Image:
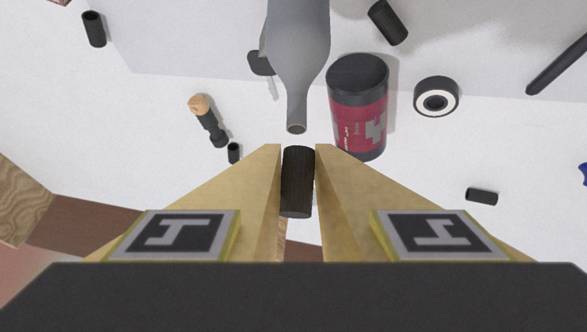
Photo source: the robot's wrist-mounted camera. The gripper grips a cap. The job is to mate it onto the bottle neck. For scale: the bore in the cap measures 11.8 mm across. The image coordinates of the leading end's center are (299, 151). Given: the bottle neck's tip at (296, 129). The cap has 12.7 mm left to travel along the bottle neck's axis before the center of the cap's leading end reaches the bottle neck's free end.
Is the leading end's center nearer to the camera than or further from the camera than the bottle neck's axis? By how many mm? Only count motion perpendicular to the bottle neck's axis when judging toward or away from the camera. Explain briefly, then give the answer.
Leading end at (299, 151), bottle neck at (296, 129)
Gap along the axis ≈ 12.7 mm
Pushed straight on, it lands at (299, 128)
Its miss has a component of 1.4 px nearer to the camera
Scale that way ≈ 1.07 px/mm
Offset = 1.4 / 1.07 = 1.3 mm
Answer: nearer, 1.3 mm

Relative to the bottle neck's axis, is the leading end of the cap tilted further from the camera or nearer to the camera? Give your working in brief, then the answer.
Leading end at (299, 151)
30 mm back along its center line: (294, 214)
If it were straight, that would be at (299, 212)
The difference has a component of 2.2 px further from the camera
At about 0.7 px/mm, that's 2.2 / 0.7 = 3.1 mm
Its rear end leans asin(3.1 / 30) = 6° that way, so its leading end points nearer to the camera
Answer: nearer

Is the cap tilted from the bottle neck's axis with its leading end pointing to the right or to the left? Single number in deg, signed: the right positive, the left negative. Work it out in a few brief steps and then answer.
Leading end at (299, 151)
30 mm back along its center line: (294, 214)
If it were straight, that would be at (299, 212)
The difference has a component of 4.8 px to the left
At about 2.28 px/mm, that's 4.8 / 2.28 = 2.1 mm
Its rear end leans asin(2.1 / 30) = 4° that way, so its leading end points to the right
Answer: +4

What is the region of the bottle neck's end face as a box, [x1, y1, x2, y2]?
[286, 124, 307, 135]

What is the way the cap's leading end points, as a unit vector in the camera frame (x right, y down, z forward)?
[0.09, -0.94, 0.33]

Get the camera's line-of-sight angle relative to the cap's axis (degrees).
68°

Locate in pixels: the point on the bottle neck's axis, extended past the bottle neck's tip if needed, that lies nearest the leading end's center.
(296, 152)

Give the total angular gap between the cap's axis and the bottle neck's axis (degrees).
7°
